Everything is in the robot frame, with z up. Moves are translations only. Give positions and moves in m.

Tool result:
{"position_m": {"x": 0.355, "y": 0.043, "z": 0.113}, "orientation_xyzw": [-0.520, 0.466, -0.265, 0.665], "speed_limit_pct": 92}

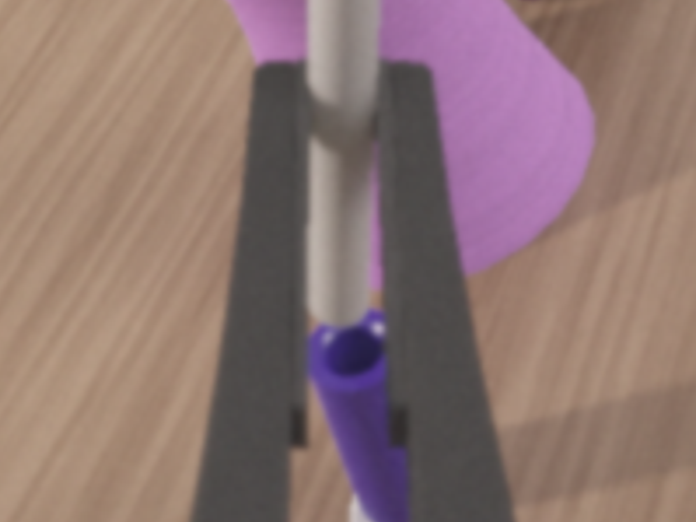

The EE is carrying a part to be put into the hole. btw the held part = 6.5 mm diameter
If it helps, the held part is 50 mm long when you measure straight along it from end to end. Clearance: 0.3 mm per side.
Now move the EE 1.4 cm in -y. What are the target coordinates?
{"x": 0.355, "y": 0.029, "z": 0.113}
